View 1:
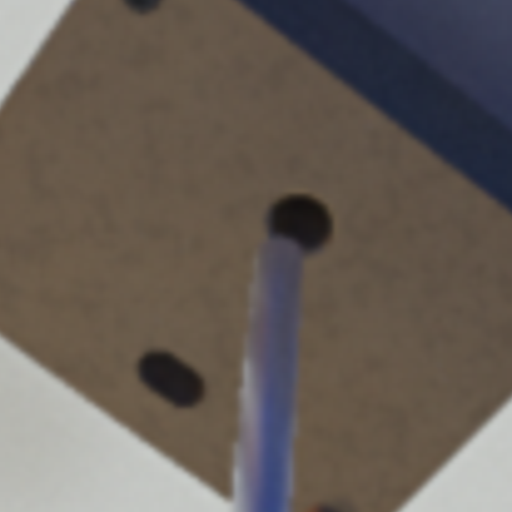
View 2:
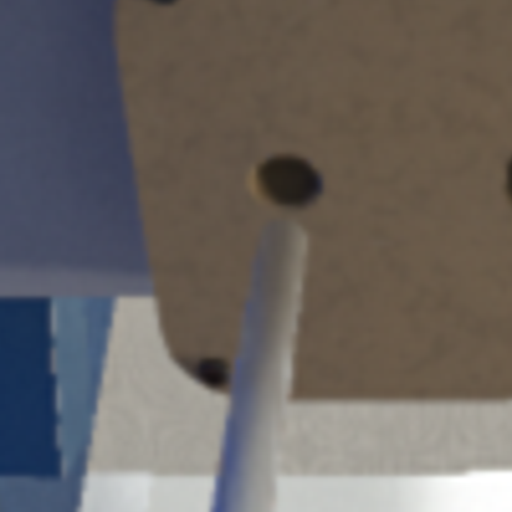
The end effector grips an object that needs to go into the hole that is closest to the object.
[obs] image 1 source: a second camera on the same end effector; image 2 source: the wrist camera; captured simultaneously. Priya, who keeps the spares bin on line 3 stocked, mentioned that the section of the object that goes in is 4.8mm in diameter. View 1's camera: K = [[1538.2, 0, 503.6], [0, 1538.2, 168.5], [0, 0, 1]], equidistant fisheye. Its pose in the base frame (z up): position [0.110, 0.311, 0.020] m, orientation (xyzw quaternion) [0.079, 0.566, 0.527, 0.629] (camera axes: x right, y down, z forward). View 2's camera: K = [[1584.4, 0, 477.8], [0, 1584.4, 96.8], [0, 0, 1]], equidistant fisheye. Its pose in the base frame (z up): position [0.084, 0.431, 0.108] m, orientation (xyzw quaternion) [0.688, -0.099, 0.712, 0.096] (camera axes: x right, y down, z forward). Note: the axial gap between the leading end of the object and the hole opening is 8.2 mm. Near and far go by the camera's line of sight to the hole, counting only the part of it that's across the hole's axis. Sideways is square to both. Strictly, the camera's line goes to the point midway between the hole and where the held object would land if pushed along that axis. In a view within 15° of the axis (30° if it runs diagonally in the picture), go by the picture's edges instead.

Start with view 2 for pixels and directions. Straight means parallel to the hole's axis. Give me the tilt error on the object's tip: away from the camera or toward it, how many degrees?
Away from the camera, 11.4°
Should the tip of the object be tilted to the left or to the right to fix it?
The tip should be tilted to the left.
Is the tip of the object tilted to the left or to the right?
The tip is tilted to the right.
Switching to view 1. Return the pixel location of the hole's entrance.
[300, 224]
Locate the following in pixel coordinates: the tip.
[278, 257]
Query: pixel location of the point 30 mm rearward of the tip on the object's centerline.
[265, 452]
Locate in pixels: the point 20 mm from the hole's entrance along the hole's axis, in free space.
[259, 314]
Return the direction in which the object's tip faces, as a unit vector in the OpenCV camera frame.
[-0.08, -0.50, 0.86]
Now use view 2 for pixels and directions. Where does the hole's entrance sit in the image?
[285, 183]
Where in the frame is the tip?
[282, 240]
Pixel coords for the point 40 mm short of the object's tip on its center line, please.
[244, 494]
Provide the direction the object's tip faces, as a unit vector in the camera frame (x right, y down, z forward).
[-0.03, -0.42, 0.91]
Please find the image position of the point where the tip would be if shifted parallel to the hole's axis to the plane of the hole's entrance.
[287, 187]
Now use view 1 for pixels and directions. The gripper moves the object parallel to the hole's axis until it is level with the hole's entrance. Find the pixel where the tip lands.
[295, 222]
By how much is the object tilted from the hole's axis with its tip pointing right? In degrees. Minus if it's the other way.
-11.2
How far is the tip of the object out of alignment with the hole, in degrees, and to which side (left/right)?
11.2 degrees, left
